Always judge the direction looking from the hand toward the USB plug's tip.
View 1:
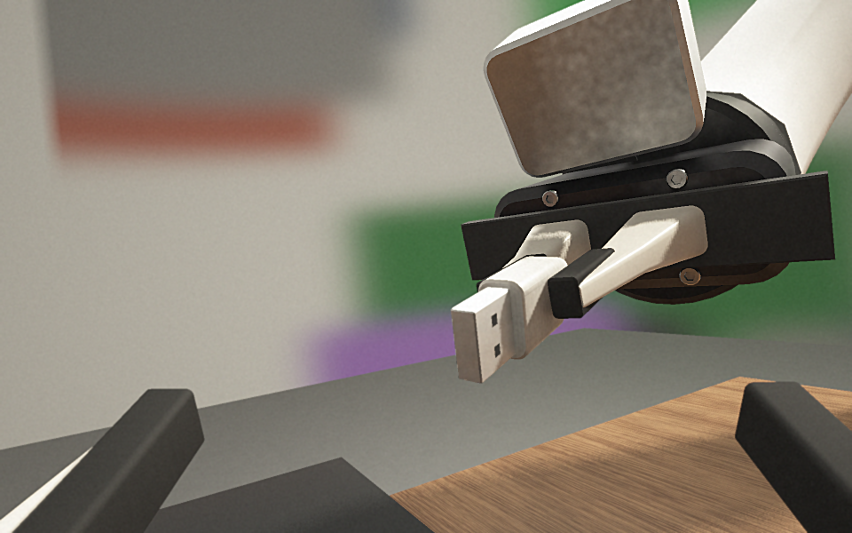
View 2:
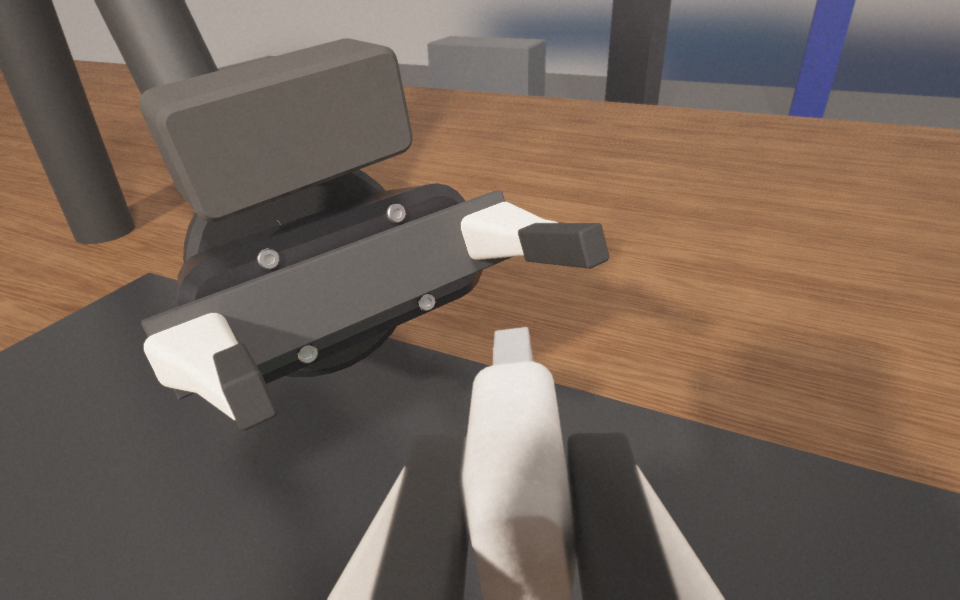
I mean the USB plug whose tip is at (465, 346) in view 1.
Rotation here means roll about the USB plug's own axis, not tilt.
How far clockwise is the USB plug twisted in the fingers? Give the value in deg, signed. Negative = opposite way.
-6
